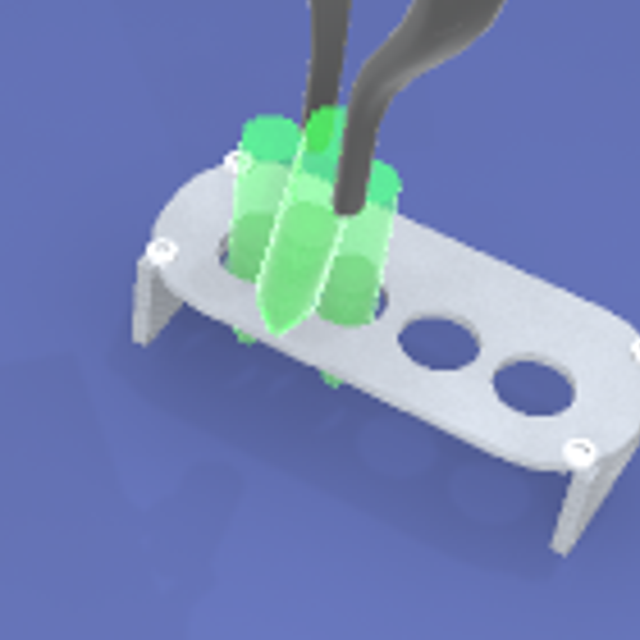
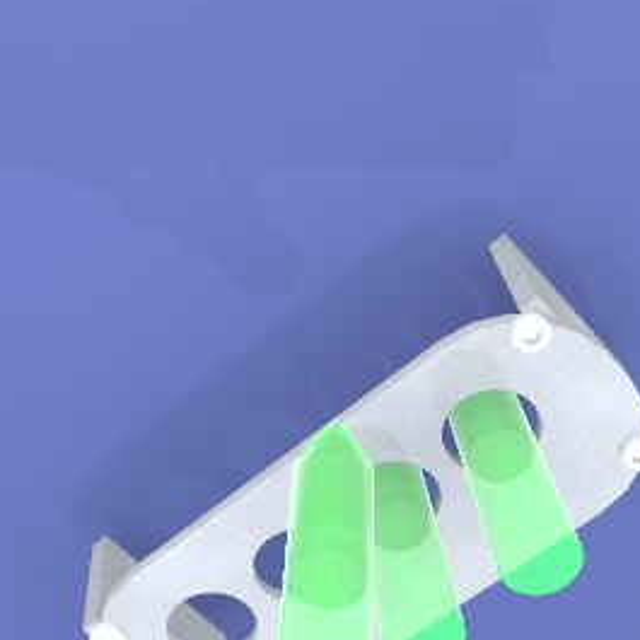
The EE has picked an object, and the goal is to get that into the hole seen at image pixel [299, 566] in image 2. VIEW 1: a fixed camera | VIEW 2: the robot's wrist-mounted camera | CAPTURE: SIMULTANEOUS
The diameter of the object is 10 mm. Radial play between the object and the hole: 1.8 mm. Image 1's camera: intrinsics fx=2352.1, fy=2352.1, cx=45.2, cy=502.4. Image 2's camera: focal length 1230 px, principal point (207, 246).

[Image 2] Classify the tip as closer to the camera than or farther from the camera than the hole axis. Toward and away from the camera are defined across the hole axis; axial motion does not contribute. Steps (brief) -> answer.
Image 2: tip at (336, 428), hole at (299, 566)
Image 1: tip at (275, 329), hole at (439, 339)
Let g be the gap along the axis, d the offset away from image 2's camera, and s the offset to the right in image 2
s ≈ 7.4 mm
In image 2 it looks -16.7 mm out along the axis: 0.65 g + 0.76 d - 0.02 s = -16.7
In image 1 it looks -25.7 mm across the axis (right is positive): 0.78 d - 0.62 s = -25.7
Solving: g = 6.2 mm, d = -27.1 mm
=> Closer

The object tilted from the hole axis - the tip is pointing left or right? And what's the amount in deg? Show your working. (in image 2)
Tip at (336, 428)
30 mm back along its center line: (328, 599)
If it were straight, that would be at (364, 587)
The difference has a component of 37.1 px left
At about 9.31 px/mm, that's 37.1 / 9.31 = 4.0 mm
Its back end leans asin(4.0 / 30) = 8° that way, so its tip points right
=> 8° right

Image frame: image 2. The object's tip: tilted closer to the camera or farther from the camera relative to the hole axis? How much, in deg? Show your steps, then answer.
If it were straight, the object would be seen about 35° from end-on
It's seen about 38° from end-on
Its back end leans 38 - 35 = 3° farther from the camera, so its tip points closer to the camera
=> 3° closer
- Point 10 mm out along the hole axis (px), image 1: (449, 297)
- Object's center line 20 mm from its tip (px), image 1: (300, 253)
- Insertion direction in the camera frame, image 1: [-0.02, 0.61, 0.79]
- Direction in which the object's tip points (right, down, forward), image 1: [-0.11, 0.52, 0.85]
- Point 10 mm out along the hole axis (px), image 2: (305, 615)
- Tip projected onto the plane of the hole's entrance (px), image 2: (331, 403)
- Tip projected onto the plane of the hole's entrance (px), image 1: (271, 354)
